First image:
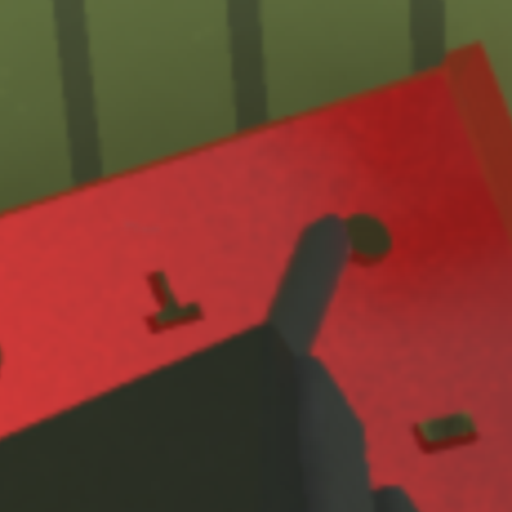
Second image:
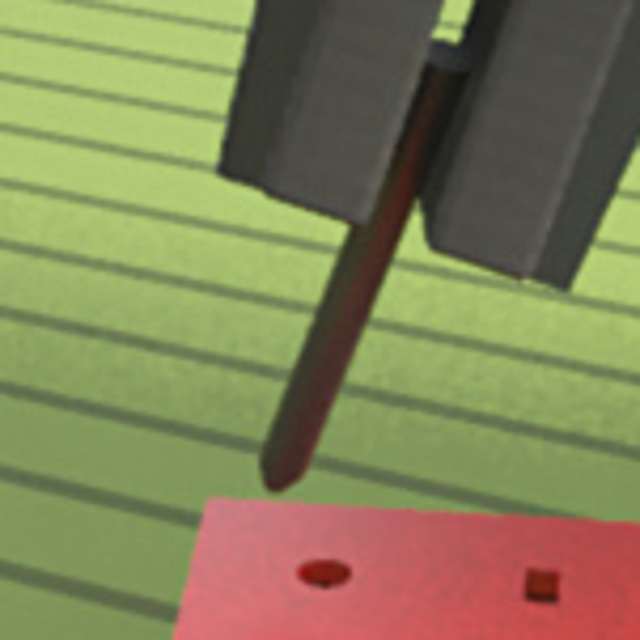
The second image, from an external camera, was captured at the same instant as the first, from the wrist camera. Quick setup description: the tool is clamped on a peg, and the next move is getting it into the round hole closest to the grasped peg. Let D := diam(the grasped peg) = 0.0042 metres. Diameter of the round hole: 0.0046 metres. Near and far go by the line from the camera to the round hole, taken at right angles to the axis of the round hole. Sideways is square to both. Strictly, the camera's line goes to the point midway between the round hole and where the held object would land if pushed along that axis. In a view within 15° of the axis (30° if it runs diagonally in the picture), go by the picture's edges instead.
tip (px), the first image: [333, 221]
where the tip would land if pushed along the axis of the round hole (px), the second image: [272, 563]
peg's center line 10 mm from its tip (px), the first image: [296, 312]
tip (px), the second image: [273, 486]
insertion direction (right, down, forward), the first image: [0.29, -0.39, 0.88]
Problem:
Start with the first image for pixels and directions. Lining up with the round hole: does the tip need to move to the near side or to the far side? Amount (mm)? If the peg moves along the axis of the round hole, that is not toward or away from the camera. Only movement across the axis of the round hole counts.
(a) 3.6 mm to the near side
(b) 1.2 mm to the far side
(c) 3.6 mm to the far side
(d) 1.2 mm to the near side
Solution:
c
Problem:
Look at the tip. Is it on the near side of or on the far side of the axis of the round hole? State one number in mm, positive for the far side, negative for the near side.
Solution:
-3.6
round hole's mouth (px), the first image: [363, 240]
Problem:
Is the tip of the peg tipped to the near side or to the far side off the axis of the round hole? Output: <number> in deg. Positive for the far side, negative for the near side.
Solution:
-19
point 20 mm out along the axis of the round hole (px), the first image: [301, 346]
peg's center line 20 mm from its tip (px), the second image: [347, 301]
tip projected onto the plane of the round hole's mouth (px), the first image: [355, 187]
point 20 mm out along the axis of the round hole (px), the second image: [329, 356]
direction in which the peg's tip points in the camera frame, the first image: [0.31, -0.67, 0.67]
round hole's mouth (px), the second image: [324, 573]
